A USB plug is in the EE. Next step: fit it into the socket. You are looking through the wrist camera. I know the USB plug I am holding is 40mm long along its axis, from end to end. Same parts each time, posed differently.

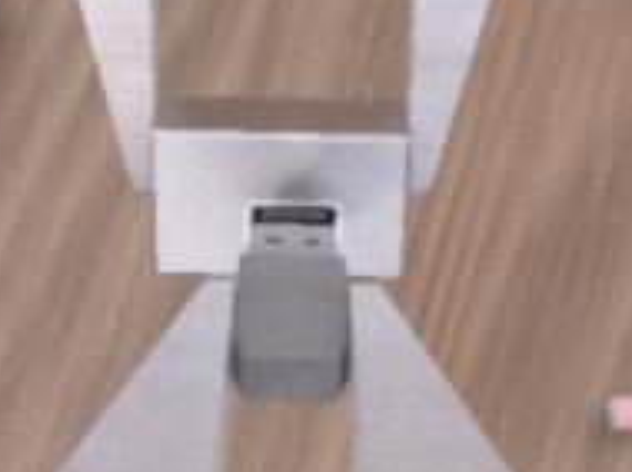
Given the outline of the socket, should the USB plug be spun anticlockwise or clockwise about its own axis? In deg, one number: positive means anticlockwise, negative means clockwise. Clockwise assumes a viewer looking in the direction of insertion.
0
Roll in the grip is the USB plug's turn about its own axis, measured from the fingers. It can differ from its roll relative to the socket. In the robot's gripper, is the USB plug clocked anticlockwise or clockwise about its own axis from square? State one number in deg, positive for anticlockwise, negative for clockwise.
0
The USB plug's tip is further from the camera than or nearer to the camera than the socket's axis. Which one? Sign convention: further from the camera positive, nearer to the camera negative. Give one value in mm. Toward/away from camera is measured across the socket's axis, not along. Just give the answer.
0.0
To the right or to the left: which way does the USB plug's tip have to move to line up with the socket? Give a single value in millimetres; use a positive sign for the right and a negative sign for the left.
0.0
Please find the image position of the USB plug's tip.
[293, 238]
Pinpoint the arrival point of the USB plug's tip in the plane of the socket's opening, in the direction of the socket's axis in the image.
[293, 221]
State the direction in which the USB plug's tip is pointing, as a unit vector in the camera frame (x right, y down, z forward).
[-0.01, -0.43, 0.90]

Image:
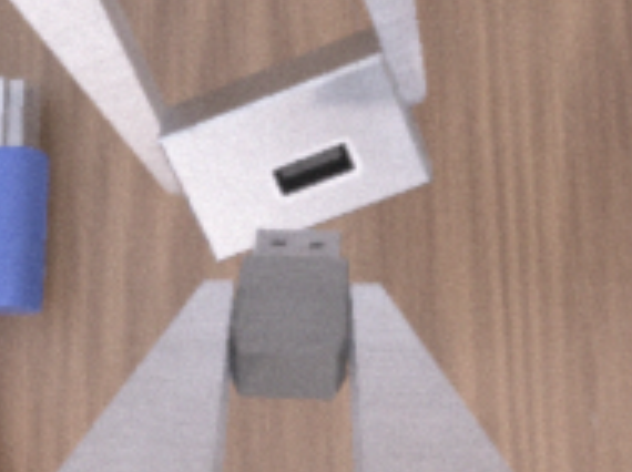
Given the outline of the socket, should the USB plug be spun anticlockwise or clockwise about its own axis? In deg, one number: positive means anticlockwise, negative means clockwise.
+24
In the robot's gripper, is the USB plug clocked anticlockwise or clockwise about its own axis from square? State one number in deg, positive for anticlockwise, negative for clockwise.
0
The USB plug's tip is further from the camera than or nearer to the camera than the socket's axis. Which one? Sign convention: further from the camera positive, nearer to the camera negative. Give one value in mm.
+2.2
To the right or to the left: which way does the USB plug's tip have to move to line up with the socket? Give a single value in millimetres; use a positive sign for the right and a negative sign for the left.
+2.2
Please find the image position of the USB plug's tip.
[299, 243]
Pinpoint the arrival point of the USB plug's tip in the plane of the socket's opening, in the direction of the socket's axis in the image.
[299, 183]
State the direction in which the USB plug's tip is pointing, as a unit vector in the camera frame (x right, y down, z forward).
[0.02, -0.40, 0.91]

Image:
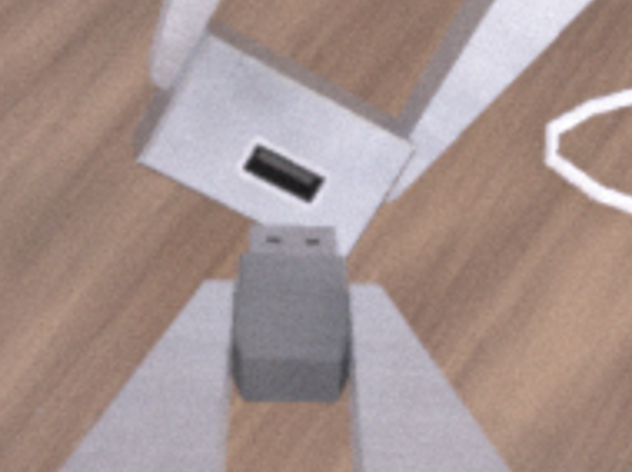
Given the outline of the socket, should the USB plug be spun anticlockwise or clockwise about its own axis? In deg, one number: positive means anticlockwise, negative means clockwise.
-30
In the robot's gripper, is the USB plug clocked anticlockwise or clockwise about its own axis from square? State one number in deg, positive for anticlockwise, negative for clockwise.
0
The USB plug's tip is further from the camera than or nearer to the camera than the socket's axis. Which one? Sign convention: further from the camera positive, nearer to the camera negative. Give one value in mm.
+1.7
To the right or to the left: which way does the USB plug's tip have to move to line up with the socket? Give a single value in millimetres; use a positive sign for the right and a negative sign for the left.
+2.1
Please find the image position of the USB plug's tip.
[293, 238]
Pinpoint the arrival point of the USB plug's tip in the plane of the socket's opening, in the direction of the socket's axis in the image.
[275, 188]
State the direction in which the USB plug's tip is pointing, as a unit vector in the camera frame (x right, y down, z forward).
[-0.01, -0.43, 0.90]

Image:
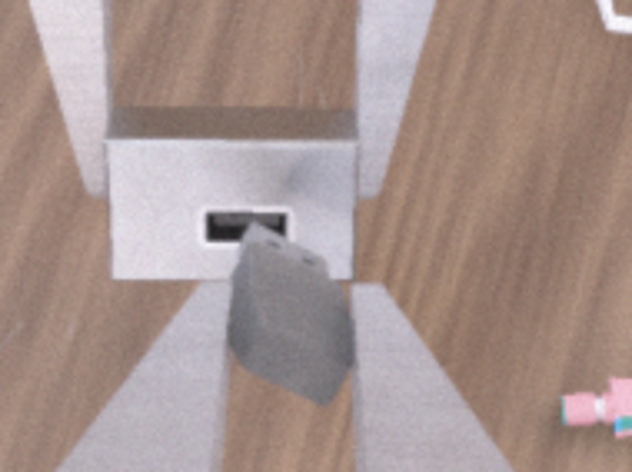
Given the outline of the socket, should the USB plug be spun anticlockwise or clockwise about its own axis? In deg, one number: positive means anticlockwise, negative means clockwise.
+28
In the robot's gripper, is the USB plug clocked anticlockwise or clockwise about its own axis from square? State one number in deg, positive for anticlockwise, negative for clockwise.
-27
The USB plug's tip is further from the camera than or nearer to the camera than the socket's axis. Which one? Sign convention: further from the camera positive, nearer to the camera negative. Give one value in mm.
-0.6
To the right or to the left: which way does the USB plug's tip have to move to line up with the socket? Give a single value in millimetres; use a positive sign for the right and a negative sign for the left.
-5.2
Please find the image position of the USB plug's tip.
[282, 252]
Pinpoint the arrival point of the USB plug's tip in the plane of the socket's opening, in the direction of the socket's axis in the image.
[281, 223]
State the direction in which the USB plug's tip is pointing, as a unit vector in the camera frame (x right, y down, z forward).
[-0.06, -0.35, 0.94]

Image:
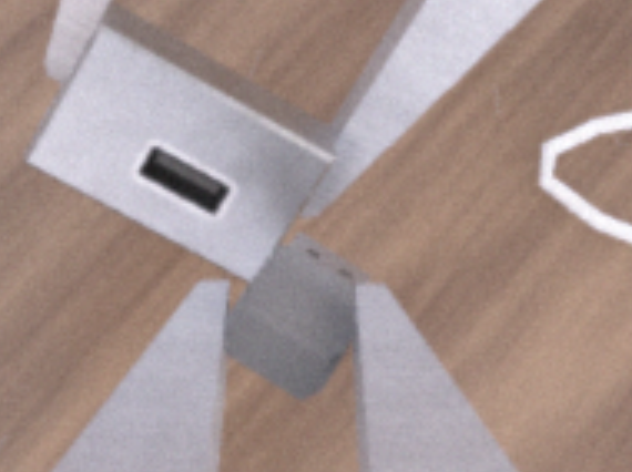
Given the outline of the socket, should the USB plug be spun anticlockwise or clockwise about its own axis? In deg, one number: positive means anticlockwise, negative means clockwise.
-1
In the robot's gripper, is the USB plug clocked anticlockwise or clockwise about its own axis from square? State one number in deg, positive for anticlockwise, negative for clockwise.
-29
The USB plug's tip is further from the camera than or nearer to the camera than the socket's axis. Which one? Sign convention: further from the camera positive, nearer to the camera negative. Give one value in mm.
+12.3
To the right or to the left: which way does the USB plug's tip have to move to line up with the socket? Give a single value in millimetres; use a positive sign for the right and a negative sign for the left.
-20.1
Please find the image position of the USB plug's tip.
[328, 266]
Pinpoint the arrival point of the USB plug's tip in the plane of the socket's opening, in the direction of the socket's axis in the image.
[327, 262]
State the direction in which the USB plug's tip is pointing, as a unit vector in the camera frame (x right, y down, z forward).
[0.16, -0.27, 0.95]

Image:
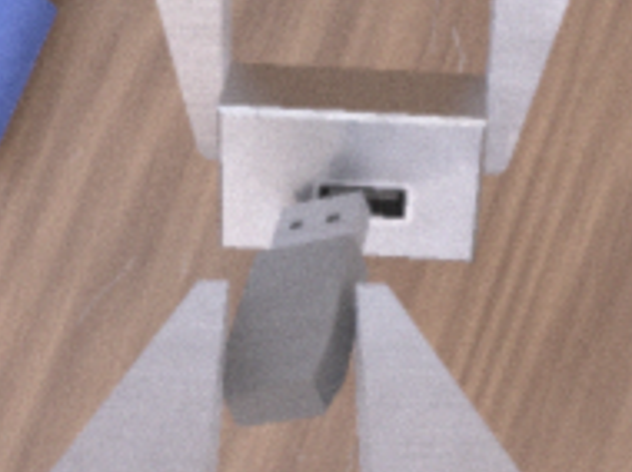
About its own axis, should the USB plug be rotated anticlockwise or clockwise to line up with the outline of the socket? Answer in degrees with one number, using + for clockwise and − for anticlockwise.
+20
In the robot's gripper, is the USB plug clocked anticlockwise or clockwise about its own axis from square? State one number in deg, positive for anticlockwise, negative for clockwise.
+21
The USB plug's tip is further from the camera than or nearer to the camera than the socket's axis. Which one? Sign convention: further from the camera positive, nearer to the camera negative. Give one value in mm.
+0.6
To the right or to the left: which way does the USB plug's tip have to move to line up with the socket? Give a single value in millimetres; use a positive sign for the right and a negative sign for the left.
+4.8
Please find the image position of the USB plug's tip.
[326, 211]
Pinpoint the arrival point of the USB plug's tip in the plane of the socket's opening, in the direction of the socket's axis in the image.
[328, 201]
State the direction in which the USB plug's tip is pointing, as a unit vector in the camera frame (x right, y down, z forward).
[0.16, -0.60, 0.79]

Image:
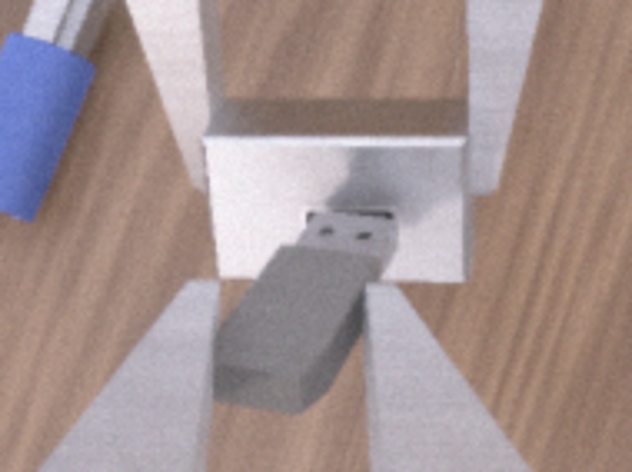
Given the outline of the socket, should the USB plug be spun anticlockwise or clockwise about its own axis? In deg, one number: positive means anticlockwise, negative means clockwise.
+2
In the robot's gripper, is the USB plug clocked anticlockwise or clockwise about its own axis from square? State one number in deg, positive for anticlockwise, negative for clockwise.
+4
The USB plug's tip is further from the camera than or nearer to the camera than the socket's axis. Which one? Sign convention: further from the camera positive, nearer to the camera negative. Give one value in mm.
-1.5
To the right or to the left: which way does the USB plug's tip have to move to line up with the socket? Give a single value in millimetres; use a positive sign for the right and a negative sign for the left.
-1.2
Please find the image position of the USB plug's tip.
[358, 228]
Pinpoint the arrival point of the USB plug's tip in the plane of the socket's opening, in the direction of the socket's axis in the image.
[360, 220]
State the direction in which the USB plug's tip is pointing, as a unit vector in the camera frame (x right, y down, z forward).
[0.32, -0.50, 0.81]
